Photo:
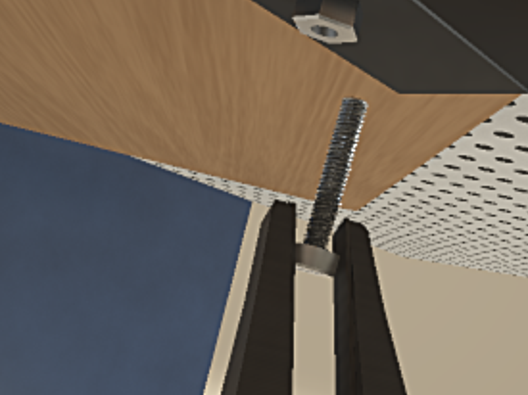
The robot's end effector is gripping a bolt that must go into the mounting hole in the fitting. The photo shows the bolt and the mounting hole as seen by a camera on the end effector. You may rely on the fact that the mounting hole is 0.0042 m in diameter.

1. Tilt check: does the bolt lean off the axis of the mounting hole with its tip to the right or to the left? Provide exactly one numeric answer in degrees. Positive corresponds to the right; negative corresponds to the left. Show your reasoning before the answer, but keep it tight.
Tip at (355, 101)
20 mm back along its center line: (318, 232)
If it were straight, that would be at (323, 234)
The difference has a component of 5.7 px to the left
At about 7.07 px/mm, that's 5.7 / 7.07 = 0.8 mm
Its back end leans asin(0.8 / 20) = 2° that way, so its tip points to the right
=> 2
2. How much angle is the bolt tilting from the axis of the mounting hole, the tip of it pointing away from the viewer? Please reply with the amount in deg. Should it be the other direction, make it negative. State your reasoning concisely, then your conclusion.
If it were straight, the bolt would be seen about 75° from end-on
It's seen about 73° from end-on
Its back end leans 75 - 73 = 2° toward the viewer, so its tip points away from the viewer
=> 2
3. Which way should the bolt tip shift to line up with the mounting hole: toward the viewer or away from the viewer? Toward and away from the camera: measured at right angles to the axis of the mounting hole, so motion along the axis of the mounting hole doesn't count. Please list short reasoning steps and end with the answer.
Tip at (355, 101), mounting hole at (324, 31)
Gap along the axis ≈ 8.5 mm
Pushed straight in, it lands at (368, 47)
Its miss has a component of 4.7 px away from the viewer
Scale that way ≈ 2.3 px/mm
Offset = 4.7 / 2.3 = 2.0 mm
=> toward
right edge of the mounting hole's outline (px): (338, 34)
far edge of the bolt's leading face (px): (354, 105)
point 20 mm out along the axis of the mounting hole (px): (291, 163)
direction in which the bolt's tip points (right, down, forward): [0.27, -0.95, 0.18]
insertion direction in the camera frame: [0.23, -0.96, 0.15]
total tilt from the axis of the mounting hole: 3°
